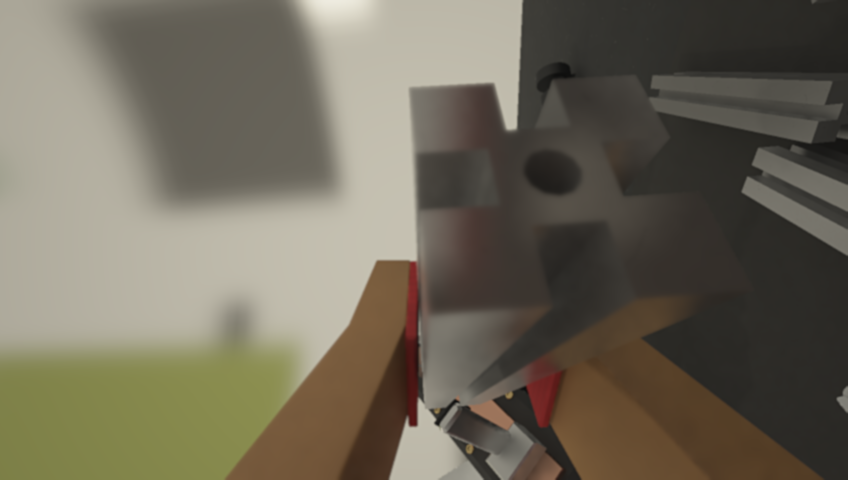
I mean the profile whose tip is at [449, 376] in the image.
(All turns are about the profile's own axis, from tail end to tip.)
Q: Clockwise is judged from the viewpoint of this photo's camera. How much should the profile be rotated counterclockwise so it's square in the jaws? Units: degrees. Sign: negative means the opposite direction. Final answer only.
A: -5
